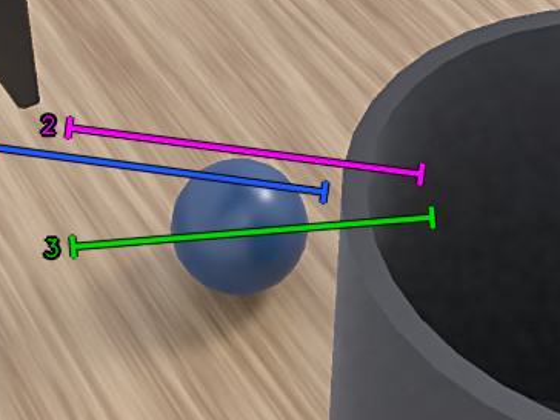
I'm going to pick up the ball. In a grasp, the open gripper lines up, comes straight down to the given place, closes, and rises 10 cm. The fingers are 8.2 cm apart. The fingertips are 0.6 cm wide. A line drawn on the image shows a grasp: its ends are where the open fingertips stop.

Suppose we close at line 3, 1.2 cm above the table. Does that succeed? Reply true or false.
true
